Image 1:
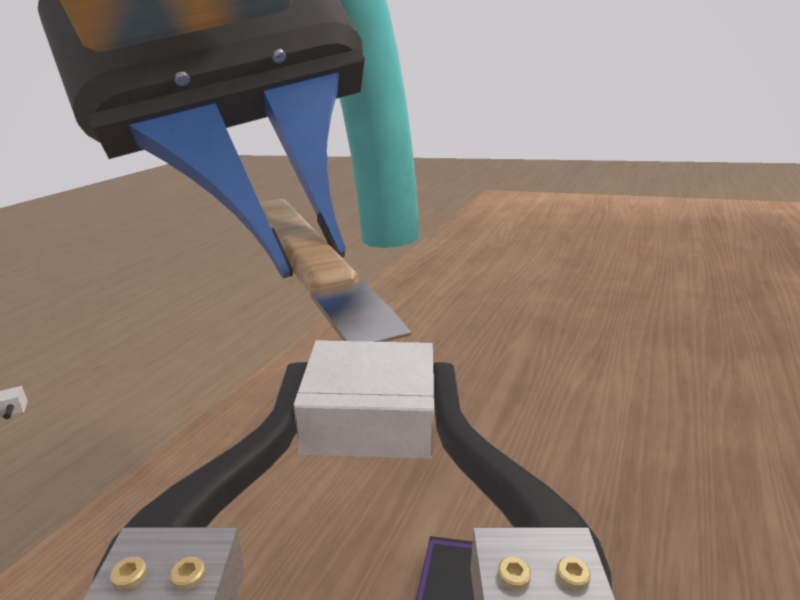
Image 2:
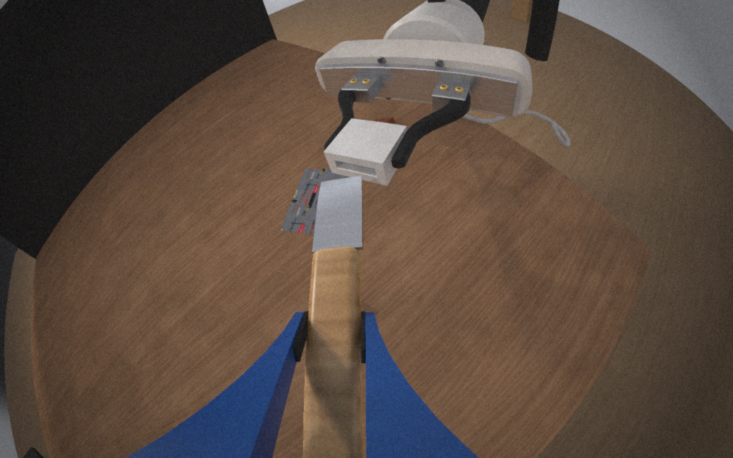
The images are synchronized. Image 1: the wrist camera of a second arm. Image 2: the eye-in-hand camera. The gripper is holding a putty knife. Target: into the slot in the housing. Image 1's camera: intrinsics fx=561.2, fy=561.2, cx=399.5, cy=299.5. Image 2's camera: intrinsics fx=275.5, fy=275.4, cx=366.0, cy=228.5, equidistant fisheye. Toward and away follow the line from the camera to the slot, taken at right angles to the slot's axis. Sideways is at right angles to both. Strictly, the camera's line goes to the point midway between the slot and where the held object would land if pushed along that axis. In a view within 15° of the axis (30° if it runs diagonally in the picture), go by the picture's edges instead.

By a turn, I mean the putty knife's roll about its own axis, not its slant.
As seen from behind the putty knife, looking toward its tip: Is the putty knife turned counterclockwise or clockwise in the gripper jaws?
Counterclockwise
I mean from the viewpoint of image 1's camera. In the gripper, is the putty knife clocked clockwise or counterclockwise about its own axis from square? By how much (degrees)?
Clockwise, 10°
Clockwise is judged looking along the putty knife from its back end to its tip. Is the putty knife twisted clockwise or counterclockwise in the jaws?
Counterclockwise
